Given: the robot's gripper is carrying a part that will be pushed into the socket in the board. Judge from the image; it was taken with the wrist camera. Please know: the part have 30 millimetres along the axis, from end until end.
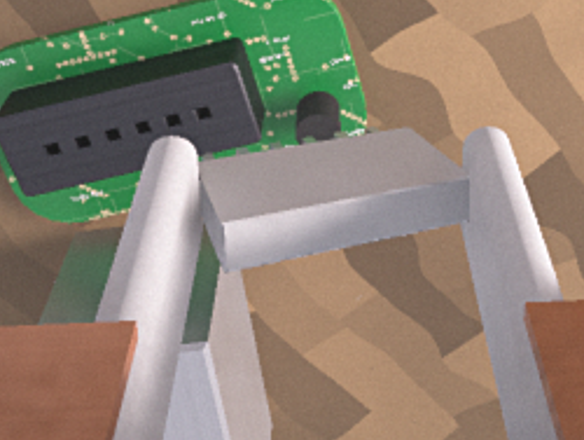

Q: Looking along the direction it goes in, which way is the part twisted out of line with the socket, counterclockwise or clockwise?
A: It's twisted 13.7° clockwise out of line.
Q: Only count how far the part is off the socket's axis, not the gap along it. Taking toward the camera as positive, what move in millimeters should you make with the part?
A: -11 mm
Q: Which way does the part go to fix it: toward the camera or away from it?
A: Away from the camera, 11 mm.
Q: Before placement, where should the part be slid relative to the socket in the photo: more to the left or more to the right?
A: It should be slid more to the left.
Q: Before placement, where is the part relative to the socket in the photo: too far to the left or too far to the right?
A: It's too far to the right.
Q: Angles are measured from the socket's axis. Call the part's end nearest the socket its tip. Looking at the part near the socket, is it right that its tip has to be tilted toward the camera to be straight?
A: Yes
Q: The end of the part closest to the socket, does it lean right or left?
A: It leans left.
